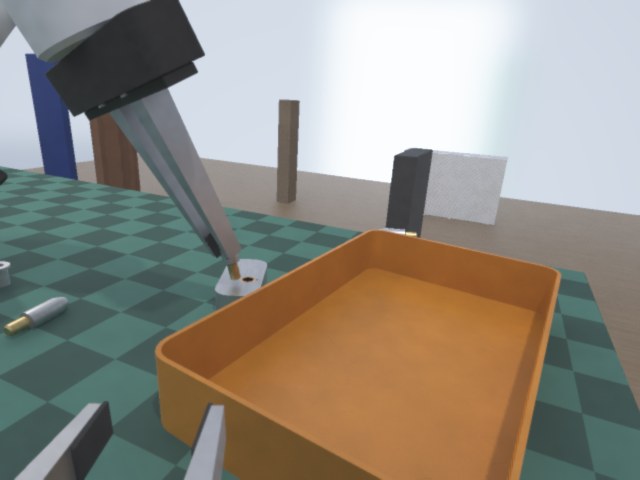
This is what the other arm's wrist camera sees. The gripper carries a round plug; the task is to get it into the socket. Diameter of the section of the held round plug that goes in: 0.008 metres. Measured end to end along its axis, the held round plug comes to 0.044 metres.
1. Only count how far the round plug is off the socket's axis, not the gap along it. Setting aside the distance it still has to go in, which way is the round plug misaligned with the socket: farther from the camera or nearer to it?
Nearer

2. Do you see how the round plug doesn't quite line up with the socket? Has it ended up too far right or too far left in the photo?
It's ended up too far left.

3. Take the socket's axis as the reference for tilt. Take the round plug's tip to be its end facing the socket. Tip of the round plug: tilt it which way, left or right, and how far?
12.9° to the left

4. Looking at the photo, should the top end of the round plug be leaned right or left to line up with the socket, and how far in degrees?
Right, 12.9°
